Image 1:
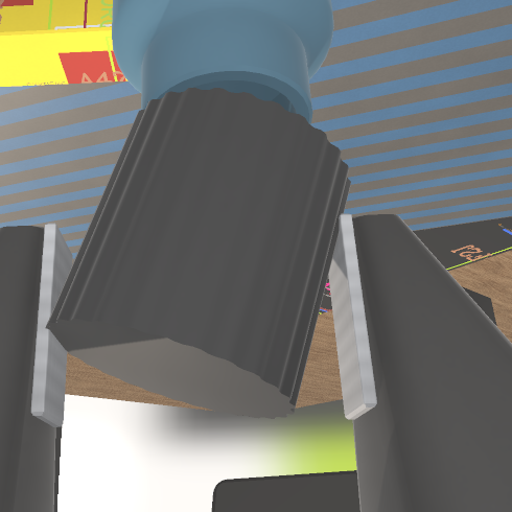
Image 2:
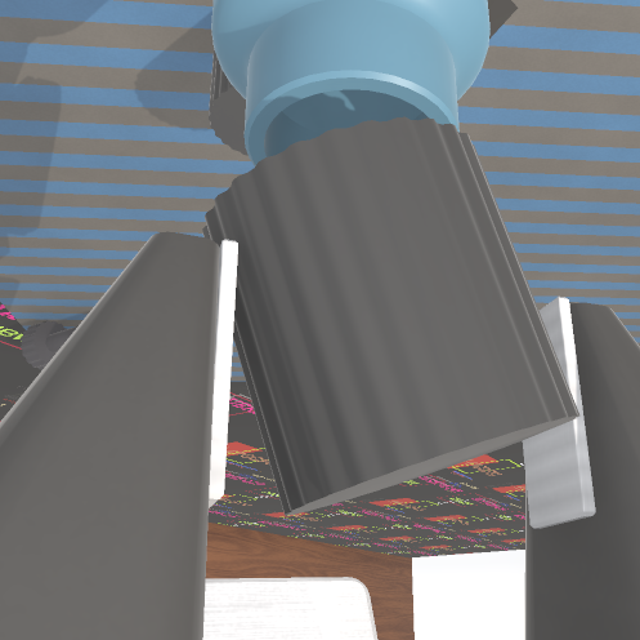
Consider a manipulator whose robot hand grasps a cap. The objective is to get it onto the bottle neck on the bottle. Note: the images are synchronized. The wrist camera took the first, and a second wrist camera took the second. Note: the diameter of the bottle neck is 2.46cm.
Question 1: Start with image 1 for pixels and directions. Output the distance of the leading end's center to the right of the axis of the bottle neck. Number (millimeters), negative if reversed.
1.2
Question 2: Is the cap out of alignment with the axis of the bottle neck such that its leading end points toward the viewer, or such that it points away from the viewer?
Away
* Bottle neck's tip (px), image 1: (226, 127)
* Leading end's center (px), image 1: (237, 168)
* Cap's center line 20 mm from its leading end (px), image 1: (194, 295)
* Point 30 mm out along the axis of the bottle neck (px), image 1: (237, 326)
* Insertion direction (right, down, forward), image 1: [-0.02, -0.93, 0.37]
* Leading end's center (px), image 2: (342, 201)
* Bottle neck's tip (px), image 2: (352, 150)
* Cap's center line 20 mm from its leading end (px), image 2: (399, 369)
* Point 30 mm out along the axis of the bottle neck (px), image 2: (354, 400)
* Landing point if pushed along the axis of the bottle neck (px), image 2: (342, 149)
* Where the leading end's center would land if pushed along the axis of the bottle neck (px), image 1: (234, 126)
